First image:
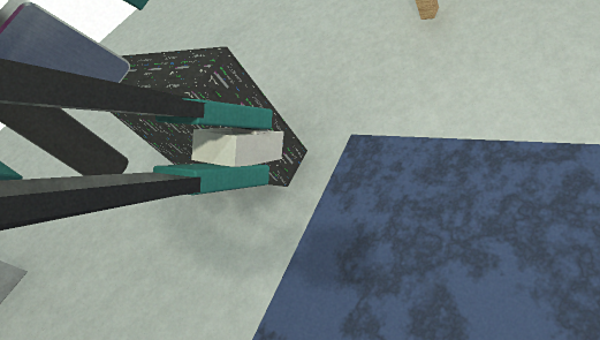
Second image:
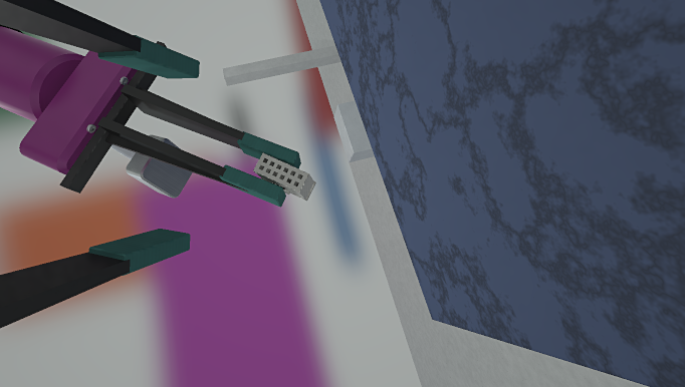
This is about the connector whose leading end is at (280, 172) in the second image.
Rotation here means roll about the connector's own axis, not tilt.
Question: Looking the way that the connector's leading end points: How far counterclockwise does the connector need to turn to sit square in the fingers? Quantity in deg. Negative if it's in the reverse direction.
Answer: -4.6

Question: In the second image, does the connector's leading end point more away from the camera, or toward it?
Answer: Toward
